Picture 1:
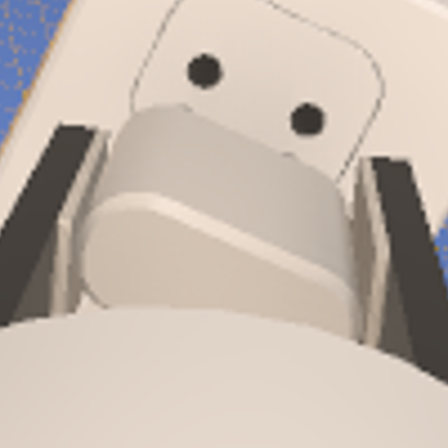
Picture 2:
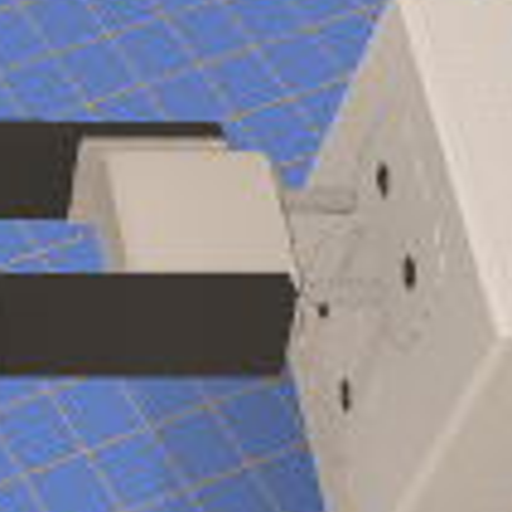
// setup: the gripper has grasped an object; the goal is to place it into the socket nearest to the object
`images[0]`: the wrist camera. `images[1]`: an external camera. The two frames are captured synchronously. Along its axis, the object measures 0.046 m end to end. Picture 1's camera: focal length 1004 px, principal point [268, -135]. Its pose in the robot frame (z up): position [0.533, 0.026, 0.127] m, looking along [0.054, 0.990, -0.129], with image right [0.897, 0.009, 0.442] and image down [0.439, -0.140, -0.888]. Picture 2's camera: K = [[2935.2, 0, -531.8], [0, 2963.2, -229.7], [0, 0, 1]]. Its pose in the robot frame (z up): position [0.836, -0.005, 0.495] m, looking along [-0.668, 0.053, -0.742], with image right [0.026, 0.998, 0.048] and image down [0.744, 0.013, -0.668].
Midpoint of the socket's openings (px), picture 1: [256, 96]
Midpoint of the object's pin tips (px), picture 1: [234, 139]
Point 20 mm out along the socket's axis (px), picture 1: [253, 146]
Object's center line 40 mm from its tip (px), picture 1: [220, 272]
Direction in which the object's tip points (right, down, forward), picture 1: [0.01, -0.14, 0.99]
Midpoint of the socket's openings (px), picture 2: [396, 225]
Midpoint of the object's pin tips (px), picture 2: [367, 246]
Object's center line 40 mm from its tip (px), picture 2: [142, 245]
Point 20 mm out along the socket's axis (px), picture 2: [283, 225]
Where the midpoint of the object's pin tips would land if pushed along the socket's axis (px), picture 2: [383, 246]
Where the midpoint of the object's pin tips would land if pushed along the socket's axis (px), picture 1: [235, 132]
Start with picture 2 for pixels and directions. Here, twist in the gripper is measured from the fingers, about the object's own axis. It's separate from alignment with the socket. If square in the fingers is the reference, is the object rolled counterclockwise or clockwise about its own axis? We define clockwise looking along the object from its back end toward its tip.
Clockwise
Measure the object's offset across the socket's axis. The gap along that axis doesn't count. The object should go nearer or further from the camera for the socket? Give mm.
Nearer, 6.3 mm.
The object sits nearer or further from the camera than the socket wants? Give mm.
Further, 6.3 mm.
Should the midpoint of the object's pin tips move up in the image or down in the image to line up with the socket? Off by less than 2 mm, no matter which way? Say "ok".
Up
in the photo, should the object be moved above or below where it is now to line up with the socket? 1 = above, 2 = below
1
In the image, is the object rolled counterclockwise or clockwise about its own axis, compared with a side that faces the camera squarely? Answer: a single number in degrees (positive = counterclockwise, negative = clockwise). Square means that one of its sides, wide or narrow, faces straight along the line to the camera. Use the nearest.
+34
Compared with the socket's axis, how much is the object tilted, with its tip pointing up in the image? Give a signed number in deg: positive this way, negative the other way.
0
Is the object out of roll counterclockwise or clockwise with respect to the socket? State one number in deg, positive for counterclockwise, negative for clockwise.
+1
